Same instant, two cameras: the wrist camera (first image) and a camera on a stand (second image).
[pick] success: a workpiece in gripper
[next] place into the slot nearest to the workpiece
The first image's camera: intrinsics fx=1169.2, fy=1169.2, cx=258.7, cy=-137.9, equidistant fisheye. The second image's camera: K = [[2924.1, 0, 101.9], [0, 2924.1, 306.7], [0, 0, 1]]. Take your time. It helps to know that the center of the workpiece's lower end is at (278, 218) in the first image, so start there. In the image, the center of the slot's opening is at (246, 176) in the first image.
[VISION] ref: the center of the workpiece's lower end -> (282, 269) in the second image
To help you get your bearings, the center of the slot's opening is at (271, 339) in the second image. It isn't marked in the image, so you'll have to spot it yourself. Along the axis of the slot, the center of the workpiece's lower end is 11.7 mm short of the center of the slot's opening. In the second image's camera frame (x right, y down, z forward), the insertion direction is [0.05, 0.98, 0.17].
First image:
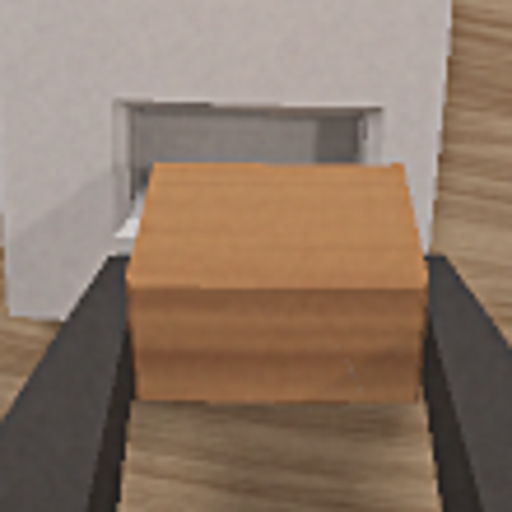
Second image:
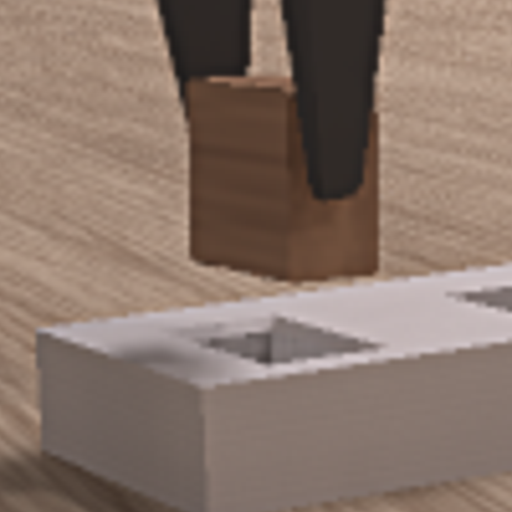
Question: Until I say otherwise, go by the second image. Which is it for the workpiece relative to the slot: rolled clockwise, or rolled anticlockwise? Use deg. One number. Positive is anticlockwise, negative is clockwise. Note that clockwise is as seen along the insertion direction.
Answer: 2
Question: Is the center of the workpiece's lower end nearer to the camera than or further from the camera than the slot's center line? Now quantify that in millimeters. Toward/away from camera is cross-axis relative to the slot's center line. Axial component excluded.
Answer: nearer, 4 mm
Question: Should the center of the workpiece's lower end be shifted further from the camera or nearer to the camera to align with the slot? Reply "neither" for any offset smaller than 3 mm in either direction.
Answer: further
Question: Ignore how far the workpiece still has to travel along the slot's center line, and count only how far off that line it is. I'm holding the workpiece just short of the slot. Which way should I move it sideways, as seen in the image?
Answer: Left.
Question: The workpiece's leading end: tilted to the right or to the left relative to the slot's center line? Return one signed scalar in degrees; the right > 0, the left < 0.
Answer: -2
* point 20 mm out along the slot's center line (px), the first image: (243, 253)
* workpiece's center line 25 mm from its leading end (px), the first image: (277, 325)
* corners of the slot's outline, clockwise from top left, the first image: (126, 113), (369, 121), (361, 233), (128, 225)
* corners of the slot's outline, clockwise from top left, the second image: (176, 331), (270, 318), (371, 347), (272, 362)
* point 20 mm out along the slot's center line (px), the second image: (266, 213)
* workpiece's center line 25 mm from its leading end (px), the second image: (280, 109)
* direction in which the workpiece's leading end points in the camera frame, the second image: [0.02, 0.99, 0.15]
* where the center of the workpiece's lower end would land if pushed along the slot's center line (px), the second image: (285, 343)
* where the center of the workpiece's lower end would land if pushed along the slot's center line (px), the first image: (278, 175)
